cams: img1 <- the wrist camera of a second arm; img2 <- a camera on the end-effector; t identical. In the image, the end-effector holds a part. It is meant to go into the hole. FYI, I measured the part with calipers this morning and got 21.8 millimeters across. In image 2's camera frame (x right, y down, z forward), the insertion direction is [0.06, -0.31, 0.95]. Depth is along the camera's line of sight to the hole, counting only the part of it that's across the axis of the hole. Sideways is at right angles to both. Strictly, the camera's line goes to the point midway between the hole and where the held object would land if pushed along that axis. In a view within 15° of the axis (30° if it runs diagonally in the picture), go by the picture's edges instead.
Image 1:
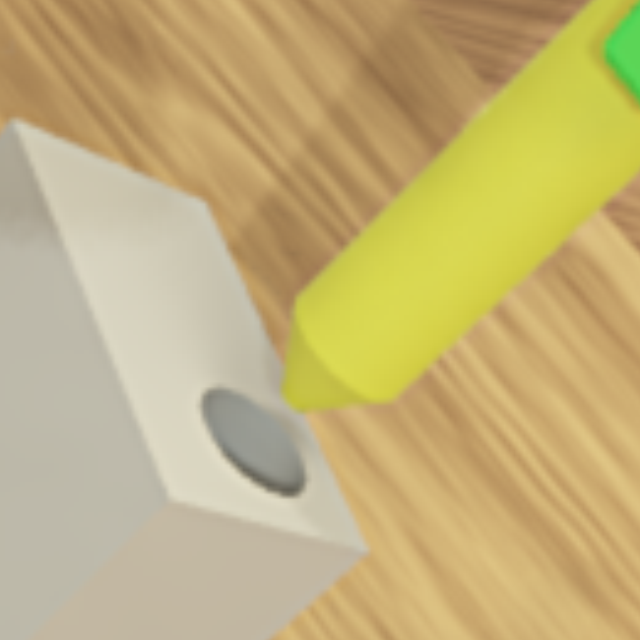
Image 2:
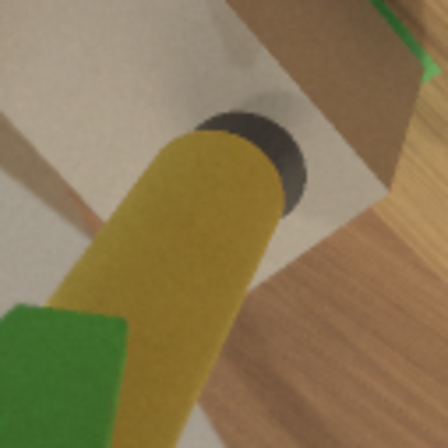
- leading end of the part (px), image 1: (292, 400)
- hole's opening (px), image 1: (254, 441)
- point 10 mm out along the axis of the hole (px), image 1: (295, 401)
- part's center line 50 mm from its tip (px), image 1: (517, 182)
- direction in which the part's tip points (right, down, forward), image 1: [-0.66, 0.56, 0.51]
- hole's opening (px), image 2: (243, 170)
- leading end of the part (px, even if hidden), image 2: (235, 160)
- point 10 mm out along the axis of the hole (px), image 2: (228, 195)
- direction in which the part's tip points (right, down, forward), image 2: [0.06, -0.31, 0.95]
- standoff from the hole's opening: 7.3 mm
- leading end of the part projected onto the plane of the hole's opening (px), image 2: (245, 142)
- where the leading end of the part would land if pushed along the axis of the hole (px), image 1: (262, 429)

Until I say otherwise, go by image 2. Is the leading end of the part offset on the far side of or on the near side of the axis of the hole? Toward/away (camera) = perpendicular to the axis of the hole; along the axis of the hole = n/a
near side

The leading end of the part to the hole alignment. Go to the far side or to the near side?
far side
